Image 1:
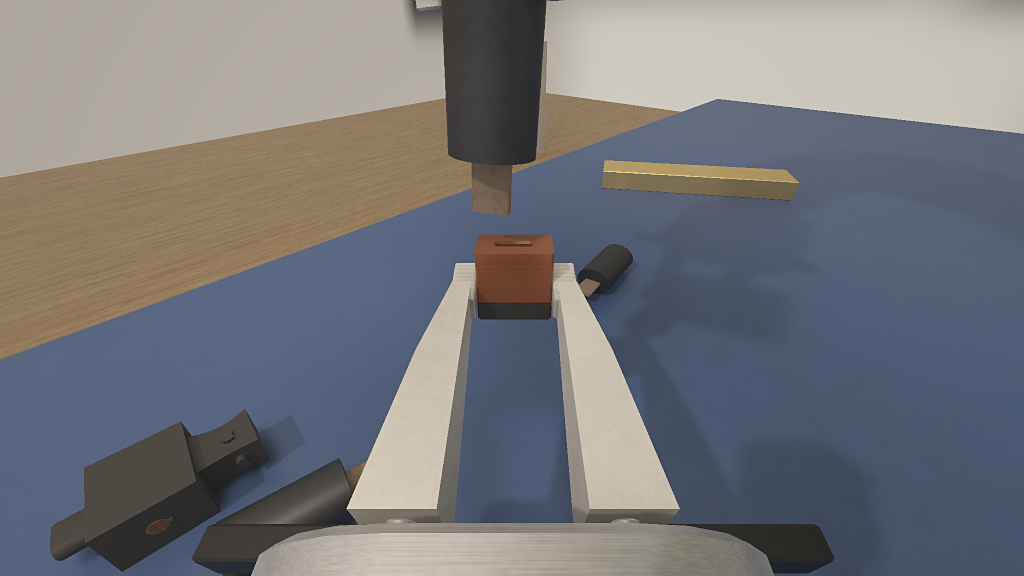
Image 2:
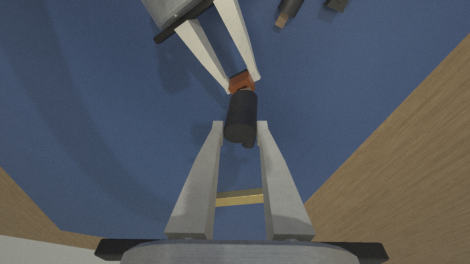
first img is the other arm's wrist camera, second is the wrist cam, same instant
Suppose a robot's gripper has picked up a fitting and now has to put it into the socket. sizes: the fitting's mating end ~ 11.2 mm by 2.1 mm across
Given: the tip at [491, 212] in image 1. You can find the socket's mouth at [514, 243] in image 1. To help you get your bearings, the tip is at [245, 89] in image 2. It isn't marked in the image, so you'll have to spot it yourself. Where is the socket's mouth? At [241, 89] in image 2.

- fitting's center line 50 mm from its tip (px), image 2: [240, 126]
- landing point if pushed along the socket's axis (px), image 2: [245, 82]
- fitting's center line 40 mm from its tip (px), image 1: [493, 50]
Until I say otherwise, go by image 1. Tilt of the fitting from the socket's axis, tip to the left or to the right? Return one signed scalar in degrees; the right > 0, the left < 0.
-2
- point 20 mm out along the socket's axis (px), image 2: [240, 100]
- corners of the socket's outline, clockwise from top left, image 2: [235, 90], [246, 85], [247, 87], [237, 92]
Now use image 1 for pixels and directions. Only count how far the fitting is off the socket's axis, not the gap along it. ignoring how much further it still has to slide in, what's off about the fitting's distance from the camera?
it's too close
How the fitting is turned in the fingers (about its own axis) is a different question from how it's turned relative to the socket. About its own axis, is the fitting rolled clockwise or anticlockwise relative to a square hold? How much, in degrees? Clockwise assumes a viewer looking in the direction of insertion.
anticlockwise, 17 deg
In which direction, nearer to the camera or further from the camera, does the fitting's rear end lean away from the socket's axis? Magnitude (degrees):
nearer, 1 deg
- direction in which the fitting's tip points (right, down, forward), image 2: [0.10, -0.69, 0.72]
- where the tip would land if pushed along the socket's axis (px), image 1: [492, 249]
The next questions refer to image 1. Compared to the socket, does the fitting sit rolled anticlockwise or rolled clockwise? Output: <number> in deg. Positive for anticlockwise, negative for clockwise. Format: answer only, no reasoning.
-13
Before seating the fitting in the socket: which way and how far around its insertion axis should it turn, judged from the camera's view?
counterclockwise 13°
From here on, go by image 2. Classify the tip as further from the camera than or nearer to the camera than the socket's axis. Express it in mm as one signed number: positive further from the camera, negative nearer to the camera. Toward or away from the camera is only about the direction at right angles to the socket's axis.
-7.1
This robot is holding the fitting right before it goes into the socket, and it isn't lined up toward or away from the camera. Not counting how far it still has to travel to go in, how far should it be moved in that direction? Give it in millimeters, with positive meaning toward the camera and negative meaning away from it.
-7.1 mm
